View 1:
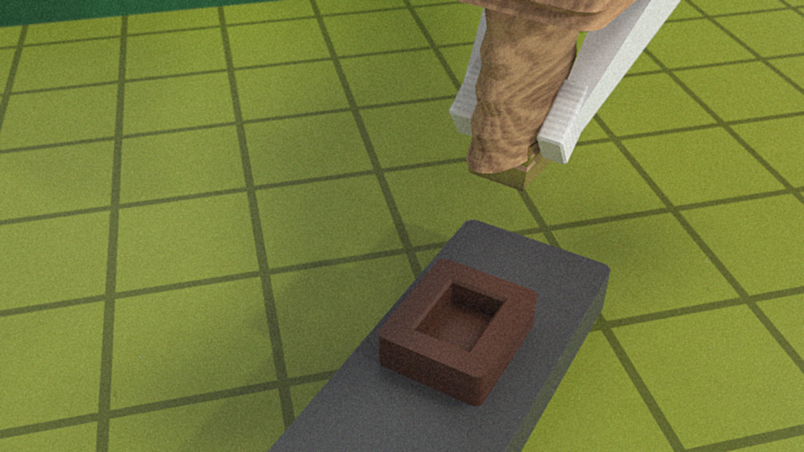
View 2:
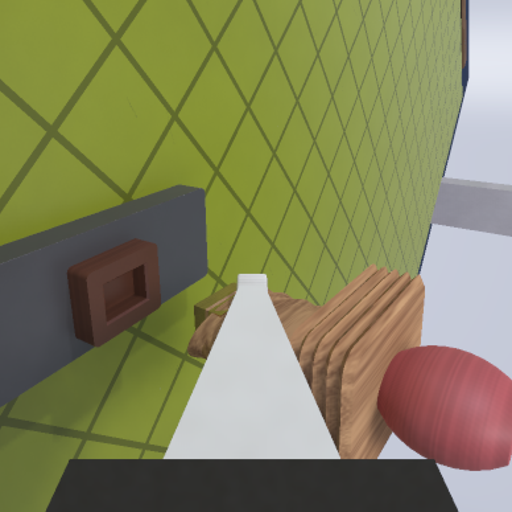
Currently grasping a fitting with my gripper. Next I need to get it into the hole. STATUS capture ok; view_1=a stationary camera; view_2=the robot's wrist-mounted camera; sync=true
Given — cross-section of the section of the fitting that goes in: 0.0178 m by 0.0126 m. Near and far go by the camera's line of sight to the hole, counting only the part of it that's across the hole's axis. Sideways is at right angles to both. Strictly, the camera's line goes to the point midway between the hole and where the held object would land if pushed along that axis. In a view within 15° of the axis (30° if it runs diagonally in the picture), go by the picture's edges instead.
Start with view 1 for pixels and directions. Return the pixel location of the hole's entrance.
x=460, y=313

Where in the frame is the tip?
x=513, y=165

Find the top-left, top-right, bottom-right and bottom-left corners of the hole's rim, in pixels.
x=452, y=280, x=503, y=299, x=468, y=349, x=414, y=327

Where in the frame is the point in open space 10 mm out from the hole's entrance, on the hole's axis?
x=461, y=282

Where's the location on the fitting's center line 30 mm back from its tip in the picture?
x=534, y=30

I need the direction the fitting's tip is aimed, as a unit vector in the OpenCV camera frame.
[-0.06, 0.82, 0.56]

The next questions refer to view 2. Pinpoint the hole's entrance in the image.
x=127, y=292

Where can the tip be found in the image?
x=214, y=311

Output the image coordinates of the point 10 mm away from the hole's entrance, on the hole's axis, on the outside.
x=147, y=299

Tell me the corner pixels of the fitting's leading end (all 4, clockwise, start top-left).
x=193, y=305, x=231, y=283, x=232, y=317, x=195, y=342

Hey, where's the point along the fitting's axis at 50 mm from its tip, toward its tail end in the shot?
x=372, y=372

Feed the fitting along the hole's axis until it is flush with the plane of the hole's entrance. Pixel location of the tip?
x=114, y=278

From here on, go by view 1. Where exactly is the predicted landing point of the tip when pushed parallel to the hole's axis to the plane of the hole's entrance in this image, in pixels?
x=498, y=312

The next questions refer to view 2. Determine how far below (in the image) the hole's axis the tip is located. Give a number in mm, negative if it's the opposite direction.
-3.3

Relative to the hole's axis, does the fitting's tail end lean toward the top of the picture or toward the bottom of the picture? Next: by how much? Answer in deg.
down, 1.9°

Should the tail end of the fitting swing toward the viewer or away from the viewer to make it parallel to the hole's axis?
away

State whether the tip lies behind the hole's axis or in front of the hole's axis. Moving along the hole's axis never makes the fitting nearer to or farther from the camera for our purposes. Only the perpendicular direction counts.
in front

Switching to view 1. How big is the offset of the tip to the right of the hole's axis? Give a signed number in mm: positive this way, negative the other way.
9.4

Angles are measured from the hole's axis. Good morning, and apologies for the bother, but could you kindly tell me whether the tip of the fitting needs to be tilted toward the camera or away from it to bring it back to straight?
Away

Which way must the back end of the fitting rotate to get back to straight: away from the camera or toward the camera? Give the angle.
Toward the camera, 4.1°
